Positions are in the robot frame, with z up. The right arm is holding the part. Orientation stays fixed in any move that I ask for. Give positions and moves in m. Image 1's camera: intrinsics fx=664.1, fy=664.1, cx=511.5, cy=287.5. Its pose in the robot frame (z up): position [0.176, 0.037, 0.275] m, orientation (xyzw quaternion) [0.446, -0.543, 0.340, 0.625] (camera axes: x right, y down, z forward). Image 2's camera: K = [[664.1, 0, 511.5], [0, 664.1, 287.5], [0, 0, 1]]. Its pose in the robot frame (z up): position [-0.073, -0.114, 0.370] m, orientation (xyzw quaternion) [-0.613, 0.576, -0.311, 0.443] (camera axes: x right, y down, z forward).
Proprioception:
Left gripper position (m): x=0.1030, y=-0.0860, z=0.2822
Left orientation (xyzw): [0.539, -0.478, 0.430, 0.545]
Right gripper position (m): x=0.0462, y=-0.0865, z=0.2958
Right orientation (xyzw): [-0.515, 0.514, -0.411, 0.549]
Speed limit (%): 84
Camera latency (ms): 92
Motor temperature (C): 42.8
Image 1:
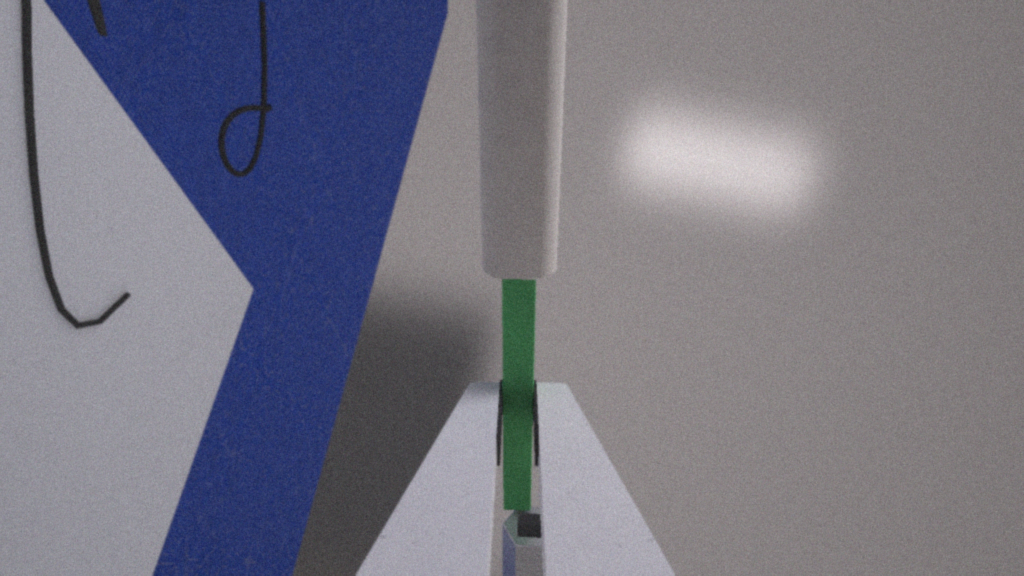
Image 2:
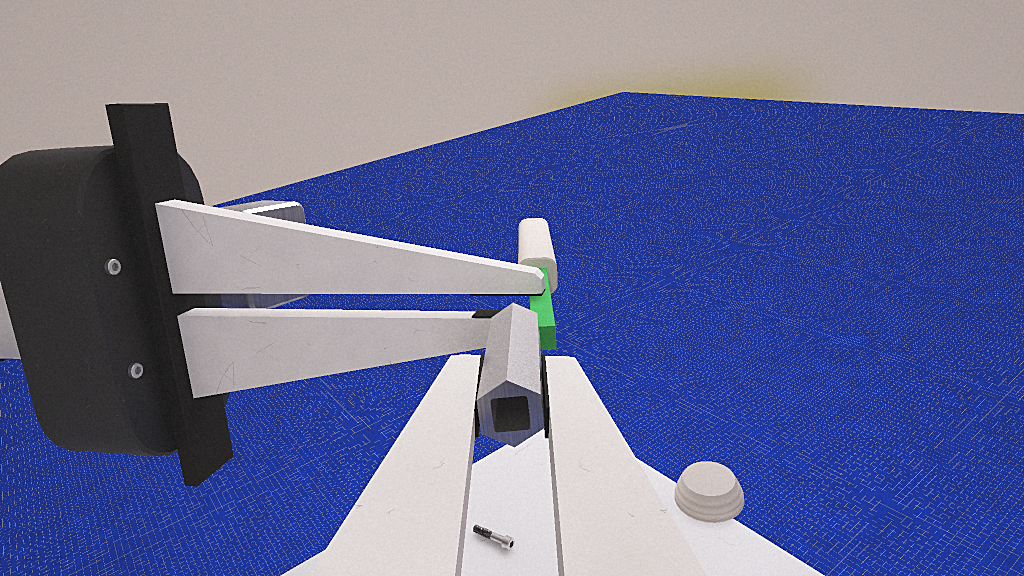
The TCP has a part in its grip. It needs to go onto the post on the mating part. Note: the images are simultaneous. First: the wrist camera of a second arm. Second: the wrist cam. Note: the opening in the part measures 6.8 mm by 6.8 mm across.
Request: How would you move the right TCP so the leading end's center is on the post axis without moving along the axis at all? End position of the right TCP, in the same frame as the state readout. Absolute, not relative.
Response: x=0.0466, y=-0.0931, z=0.2919
